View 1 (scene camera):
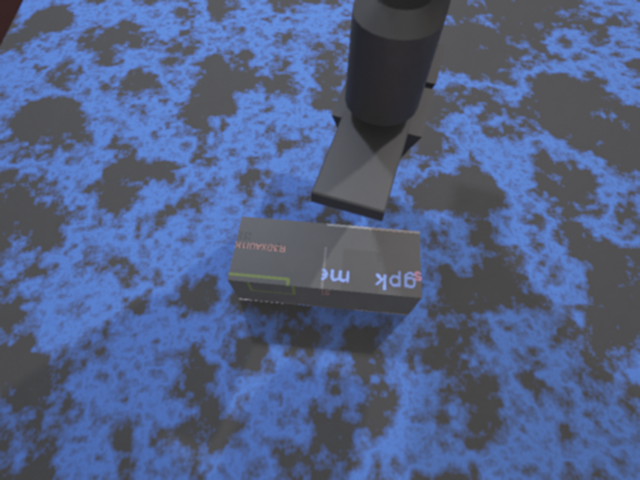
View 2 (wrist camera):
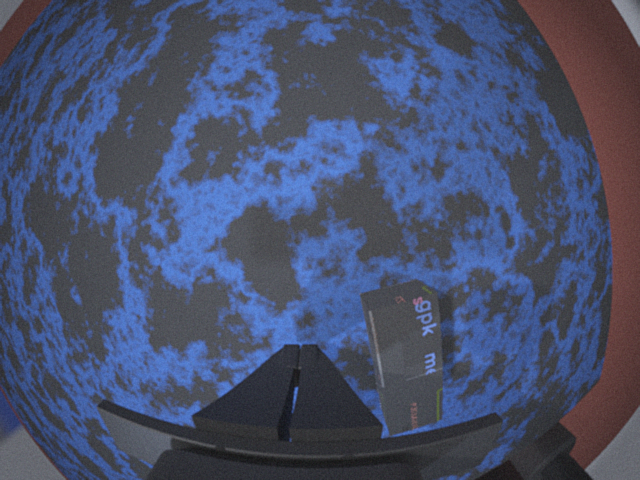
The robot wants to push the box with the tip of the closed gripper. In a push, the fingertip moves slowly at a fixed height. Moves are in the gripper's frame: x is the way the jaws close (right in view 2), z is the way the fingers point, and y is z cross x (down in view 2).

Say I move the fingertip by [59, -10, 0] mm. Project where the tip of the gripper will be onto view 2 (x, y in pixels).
[412, 333]

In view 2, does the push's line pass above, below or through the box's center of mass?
Above it

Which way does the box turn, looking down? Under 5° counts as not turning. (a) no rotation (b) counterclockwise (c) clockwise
c
